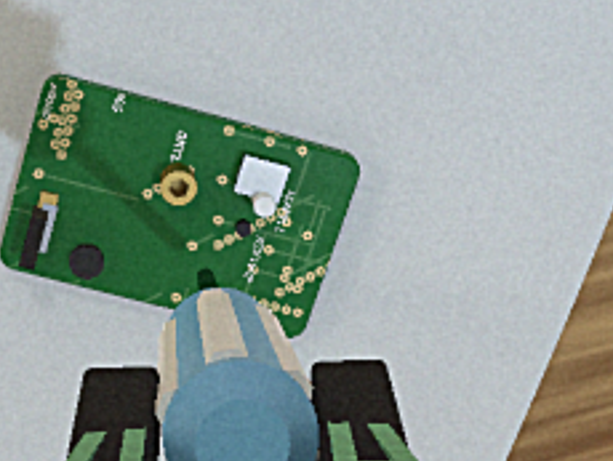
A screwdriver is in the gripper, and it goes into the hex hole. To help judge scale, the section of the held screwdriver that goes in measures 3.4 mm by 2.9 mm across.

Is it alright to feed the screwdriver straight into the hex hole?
Not yet. Tilt the screwdriver's rear end 15.9° farther from the camera, pivoting on its leading end. Twist it 18.1° clockwise, as seen from its rear end. Shift the screwdriver 3 mm left and 15 mm closer to the camera. Then guide it straight in.
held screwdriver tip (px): (205, 276)
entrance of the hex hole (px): (178, 188)
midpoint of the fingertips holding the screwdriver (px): (235, 392)
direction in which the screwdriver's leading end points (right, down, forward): [-0.06, -0.13, 0.99]
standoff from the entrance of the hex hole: 9 mm
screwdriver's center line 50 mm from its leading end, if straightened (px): (223, 405)
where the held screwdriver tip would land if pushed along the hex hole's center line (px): (203, 258)
